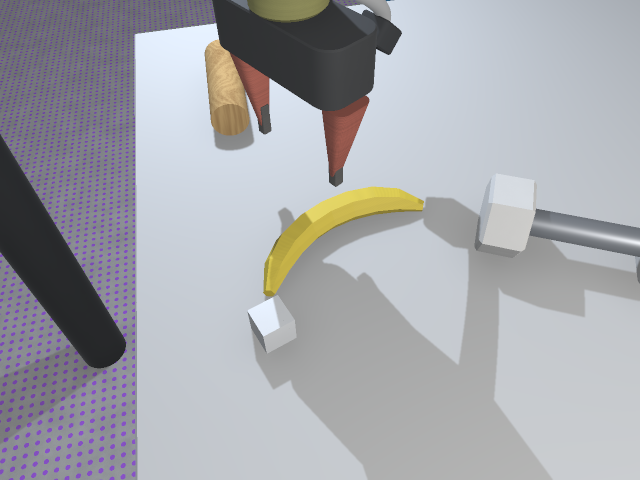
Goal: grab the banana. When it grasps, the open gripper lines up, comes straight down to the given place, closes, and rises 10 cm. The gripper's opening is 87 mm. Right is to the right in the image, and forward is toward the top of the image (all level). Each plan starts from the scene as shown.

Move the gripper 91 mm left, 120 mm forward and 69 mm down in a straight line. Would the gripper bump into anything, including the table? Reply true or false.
true

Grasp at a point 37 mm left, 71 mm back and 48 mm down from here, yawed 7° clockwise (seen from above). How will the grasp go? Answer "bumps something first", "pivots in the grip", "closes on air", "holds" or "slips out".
slips out

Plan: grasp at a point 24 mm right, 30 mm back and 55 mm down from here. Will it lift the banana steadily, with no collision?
Yes

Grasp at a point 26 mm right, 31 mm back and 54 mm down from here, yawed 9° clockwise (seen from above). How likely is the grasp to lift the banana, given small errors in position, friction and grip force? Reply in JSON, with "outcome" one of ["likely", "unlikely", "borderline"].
{"outcome": "likely"}

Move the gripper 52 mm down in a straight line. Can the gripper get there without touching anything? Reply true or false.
false

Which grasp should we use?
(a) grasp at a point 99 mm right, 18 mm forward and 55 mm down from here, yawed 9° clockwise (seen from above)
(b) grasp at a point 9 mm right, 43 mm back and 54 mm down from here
(b)
